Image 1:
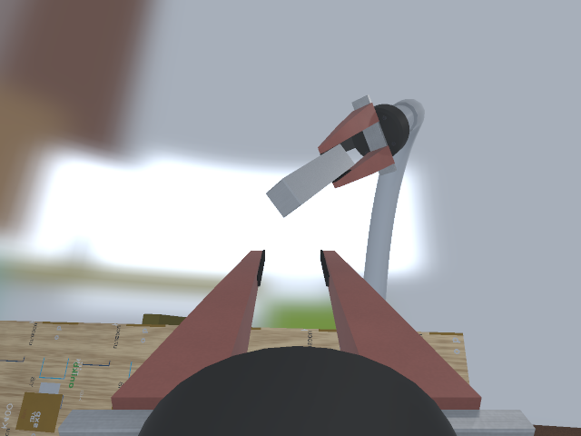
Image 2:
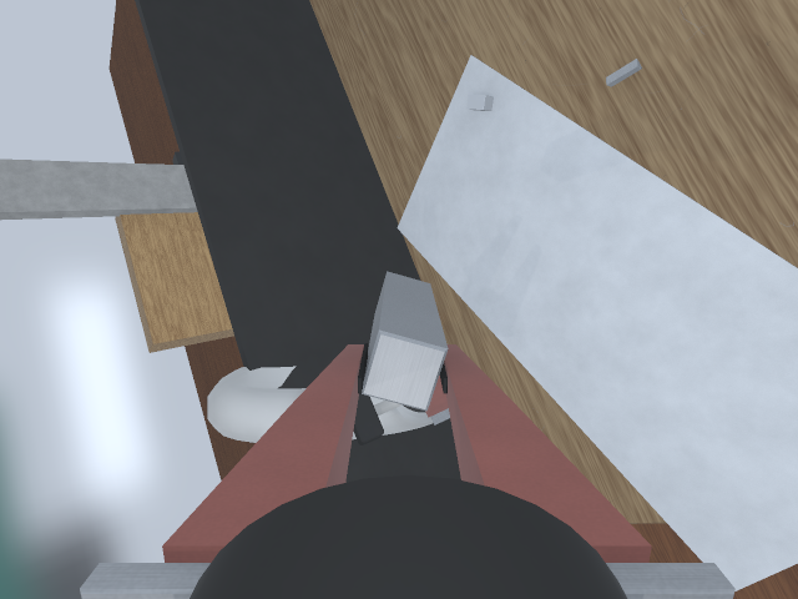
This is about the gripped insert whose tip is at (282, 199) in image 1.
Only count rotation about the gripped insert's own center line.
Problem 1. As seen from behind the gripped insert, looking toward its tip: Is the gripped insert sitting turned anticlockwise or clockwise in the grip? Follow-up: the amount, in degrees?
16° clockwise
